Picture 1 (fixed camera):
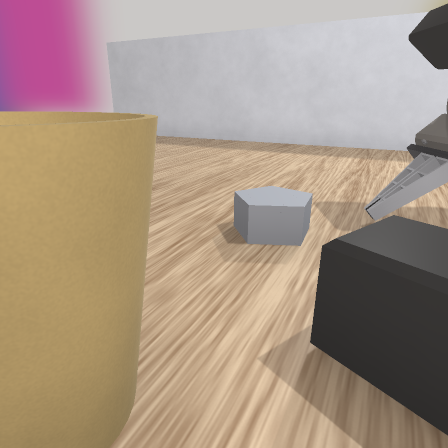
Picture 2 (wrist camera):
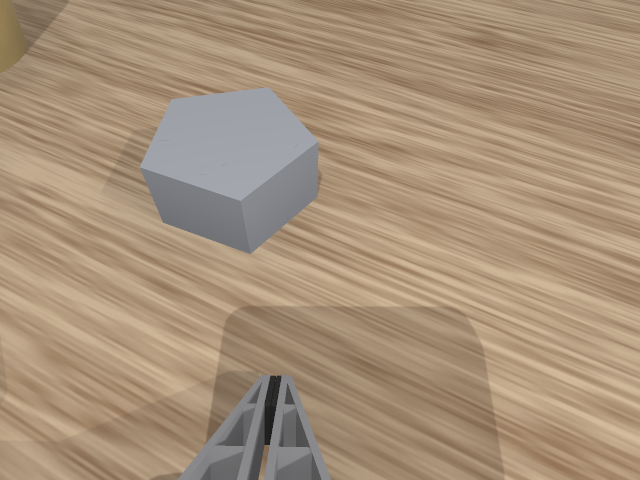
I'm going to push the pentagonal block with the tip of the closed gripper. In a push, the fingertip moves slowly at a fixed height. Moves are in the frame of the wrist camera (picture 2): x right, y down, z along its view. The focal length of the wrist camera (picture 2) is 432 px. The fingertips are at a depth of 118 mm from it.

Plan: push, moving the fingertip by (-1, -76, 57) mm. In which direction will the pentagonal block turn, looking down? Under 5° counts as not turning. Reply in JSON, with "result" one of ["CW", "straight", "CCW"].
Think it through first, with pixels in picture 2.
The push goes from (276, 393) to (287, 157).
In picture 2, it goes mostly up.
The center of mass is at (234, 165). Projected to the push's height, it's at (236, 177).
The push's line passes right of the center of mass.
Pushing up, right of the center of mass, turns it counterclockwise.
Answer: {"result": "CCW"}
